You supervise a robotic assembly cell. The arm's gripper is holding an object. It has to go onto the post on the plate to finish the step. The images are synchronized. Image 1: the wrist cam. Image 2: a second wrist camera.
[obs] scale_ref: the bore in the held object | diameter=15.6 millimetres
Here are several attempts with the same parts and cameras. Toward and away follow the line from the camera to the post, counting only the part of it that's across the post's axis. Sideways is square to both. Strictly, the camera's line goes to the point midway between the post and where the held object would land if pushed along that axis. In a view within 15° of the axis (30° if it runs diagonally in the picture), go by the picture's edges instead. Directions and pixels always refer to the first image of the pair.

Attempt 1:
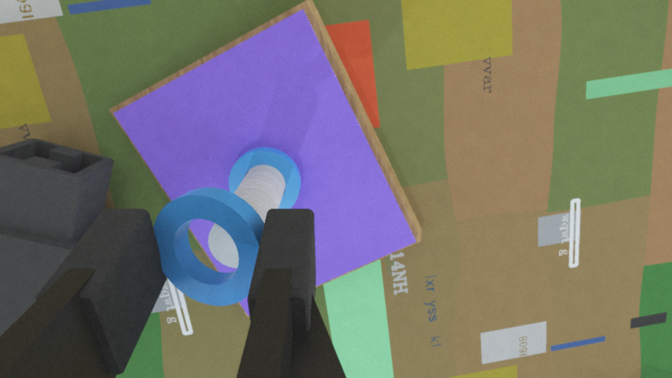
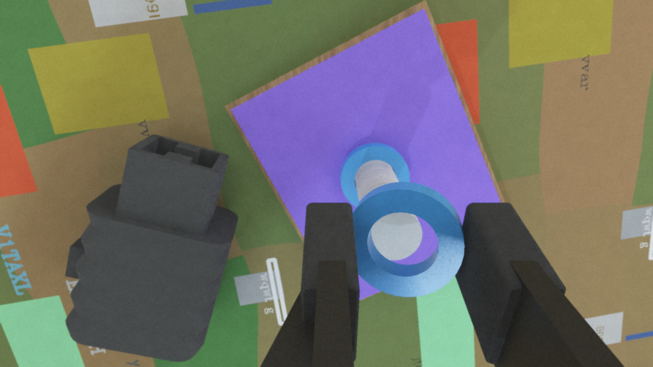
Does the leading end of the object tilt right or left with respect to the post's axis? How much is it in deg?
Right, 13°
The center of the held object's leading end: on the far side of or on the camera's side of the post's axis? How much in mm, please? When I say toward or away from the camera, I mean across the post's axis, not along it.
Camera's side, 7 mm
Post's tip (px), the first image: [236, 242]
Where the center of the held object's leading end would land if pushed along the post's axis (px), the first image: [233, 216]
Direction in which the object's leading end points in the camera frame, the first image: [0.26, -0.32, 0.91]

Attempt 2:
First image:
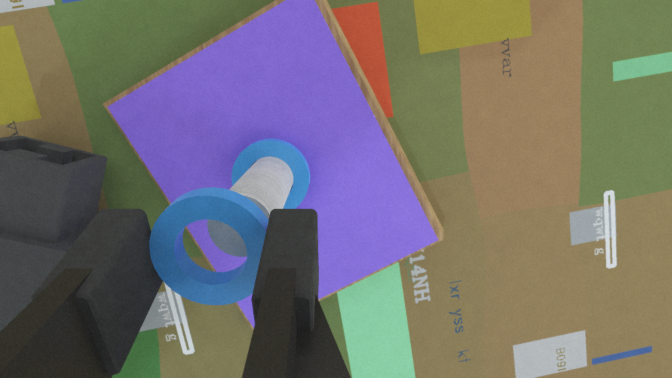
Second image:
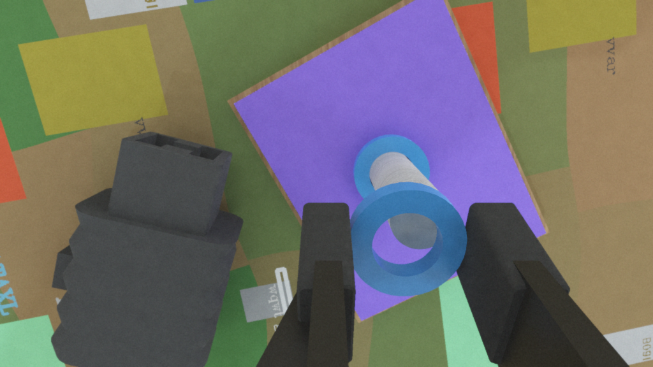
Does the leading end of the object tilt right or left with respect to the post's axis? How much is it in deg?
0°
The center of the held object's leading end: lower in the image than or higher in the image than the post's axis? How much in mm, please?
Lower, 3 mm
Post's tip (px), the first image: [240, 226]
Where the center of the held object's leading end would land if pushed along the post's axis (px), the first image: [220, 237]
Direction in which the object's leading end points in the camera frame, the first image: [0.00, -0.33, 0.94]

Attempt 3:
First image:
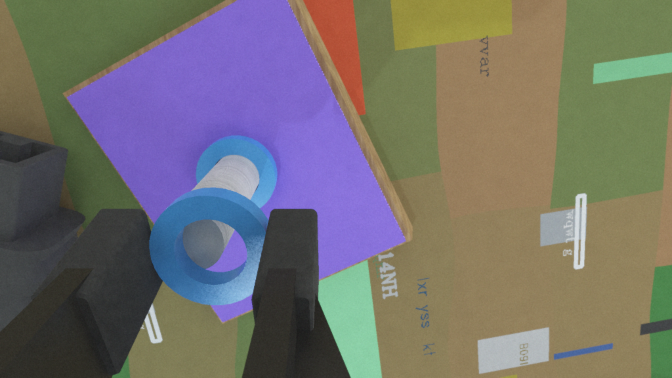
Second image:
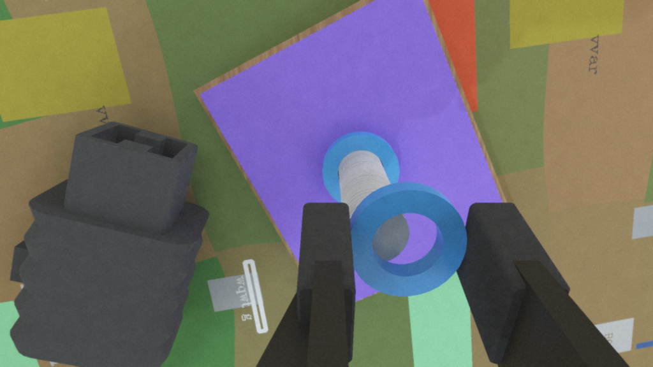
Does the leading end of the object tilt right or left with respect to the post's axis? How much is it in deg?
0°
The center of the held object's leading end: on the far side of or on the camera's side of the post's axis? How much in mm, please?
Camera's side, 3 mm
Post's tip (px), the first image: [190, 241]
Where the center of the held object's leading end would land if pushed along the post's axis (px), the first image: [217, 241]
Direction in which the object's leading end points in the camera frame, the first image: [0.00, -0.33, 0.94]
